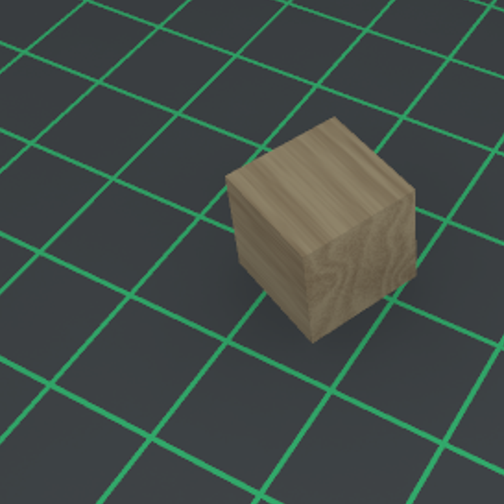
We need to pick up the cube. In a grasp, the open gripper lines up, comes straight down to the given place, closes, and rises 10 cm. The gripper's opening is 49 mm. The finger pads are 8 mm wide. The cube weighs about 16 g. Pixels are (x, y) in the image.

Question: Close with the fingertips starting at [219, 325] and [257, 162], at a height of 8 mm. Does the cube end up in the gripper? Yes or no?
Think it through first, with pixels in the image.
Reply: Way in: clear.
The fingers overlap it by 22 mm from their tips.
They meet a corner or a slope.
That's too steep for friction to hold.
Answer: No
